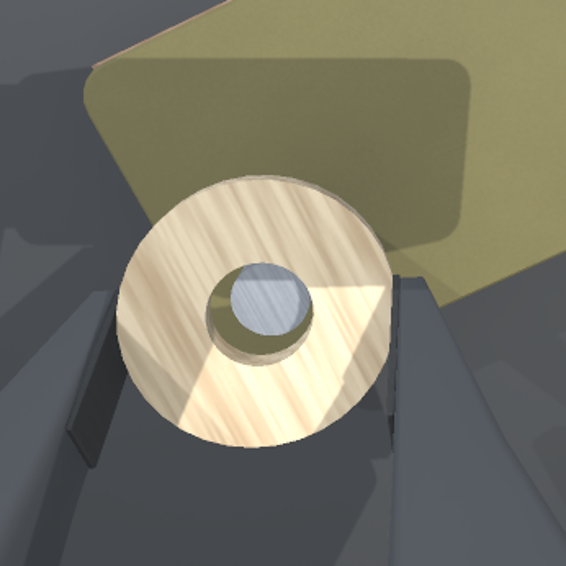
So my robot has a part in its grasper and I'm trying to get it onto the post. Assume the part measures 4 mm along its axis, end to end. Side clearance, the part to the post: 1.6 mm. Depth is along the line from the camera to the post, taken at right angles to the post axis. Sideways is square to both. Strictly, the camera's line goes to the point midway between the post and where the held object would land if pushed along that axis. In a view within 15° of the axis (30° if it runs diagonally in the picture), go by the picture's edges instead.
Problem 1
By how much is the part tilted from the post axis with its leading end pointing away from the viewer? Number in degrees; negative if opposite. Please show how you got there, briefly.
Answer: Leading end at [263, 305]
10 mm back along its center line: [255, 328]
If it were straight, that would be at [246, 337]
The difference has a component of 11.0 px toward the viewer
At about 6.59 px/mm, that's 11.0 / 6.59 = 1.7 mm
Its tail end leans asin(1.7 / 10) = 10° that way, so its leading end points away from the viewer
=> +10

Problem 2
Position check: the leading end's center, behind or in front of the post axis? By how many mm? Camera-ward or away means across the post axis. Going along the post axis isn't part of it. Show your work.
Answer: Leading end at [263, 305], post at [270, 299]
Gap along the axis ≈ 4.8 mm
Pushed straight on, it lands at [270, 291]
Its miss has a component of 7.5 px toward the viewer
Scale that way ≈ 5.88 px/mm
Offset = 7.5 / 5.88 = 1.3 mm
=> 1.3 mm in front
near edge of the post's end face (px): [286, 266]
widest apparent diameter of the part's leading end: 271 px
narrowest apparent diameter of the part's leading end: 255 px
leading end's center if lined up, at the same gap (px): [263, 313]
